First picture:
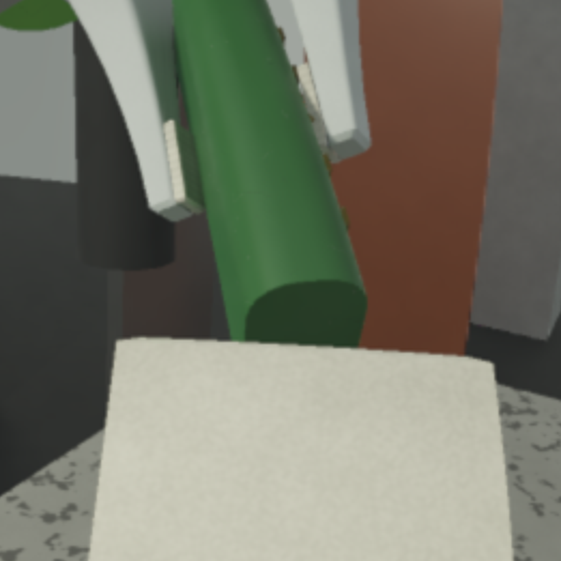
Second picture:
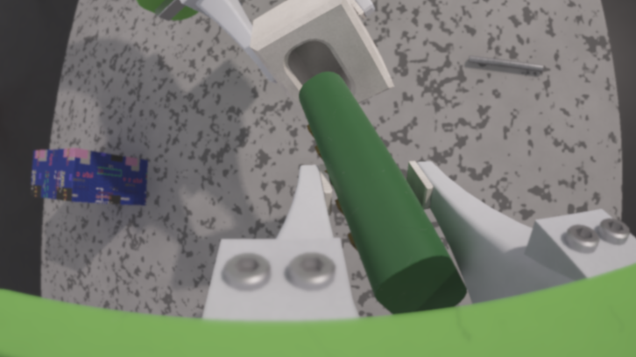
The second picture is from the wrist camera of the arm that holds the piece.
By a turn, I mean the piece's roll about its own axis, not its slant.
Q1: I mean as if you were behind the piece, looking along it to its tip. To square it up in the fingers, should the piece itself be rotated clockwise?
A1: Yes
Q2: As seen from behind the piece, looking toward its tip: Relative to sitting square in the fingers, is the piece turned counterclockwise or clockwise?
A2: Counterclockwise
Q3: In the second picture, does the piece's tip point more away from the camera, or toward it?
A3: Away
